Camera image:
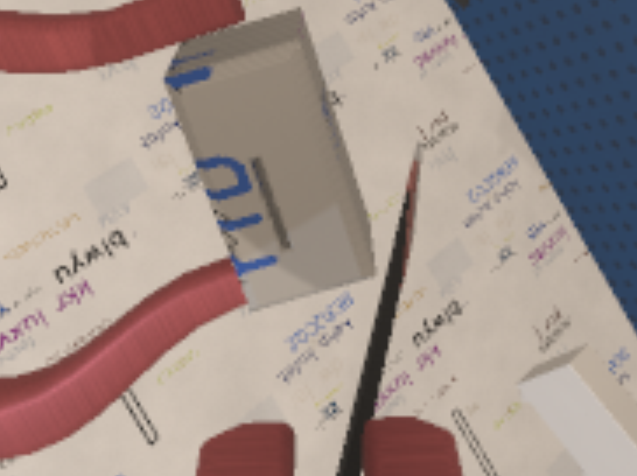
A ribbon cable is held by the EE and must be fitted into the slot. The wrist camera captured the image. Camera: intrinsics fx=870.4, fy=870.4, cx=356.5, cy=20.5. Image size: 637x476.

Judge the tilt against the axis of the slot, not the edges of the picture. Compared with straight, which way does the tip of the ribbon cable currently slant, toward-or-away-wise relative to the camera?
Toward the camera
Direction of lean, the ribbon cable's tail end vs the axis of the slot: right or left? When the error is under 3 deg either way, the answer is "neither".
Left
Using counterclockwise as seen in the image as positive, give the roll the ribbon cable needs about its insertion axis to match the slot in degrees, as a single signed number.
20
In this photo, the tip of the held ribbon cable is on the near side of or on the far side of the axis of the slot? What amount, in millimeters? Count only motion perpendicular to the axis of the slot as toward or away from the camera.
4 mm to the near side
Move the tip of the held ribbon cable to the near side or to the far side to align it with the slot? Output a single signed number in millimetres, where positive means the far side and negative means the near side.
4
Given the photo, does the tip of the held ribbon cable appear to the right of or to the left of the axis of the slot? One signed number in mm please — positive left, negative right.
-17
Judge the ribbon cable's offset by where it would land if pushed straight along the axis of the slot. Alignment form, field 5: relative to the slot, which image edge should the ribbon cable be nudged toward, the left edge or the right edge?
Left edge
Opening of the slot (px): (271, 205)
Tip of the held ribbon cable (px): (415, 189)
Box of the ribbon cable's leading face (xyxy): [408, 142, 423, 234]
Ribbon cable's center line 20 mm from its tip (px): (389, 303)
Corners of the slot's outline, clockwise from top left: (249, 161), (259, 158), (291, 248), (282, 251)
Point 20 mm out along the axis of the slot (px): (261, 303)
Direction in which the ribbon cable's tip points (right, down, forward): [0.18, -0.35, 0.92]
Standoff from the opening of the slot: 6 mm
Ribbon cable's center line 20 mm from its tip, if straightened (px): (439, 290)
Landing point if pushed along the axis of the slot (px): (410, 166)
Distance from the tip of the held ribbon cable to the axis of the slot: 17 mm
